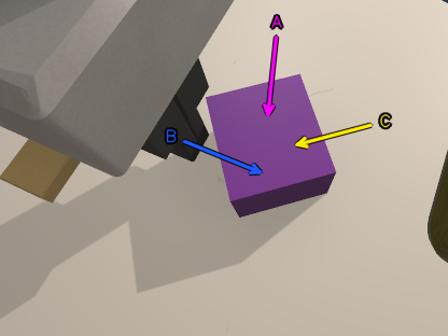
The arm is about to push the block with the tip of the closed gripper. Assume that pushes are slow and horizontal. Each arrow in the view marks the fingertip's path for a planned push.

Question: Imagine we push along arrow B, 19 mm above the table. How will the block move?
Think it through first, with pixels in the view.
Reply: The push goes from (184, 141) to (259, 172).
In the view, it goes mostly right.
The center of mass is at (269, 147).
The push's line passes below the center of mass.
Pushing right, below the center of mass, turns it counterclockwise.
Answer: It slides, and turns counterclockwise by about 20° (seen from above).
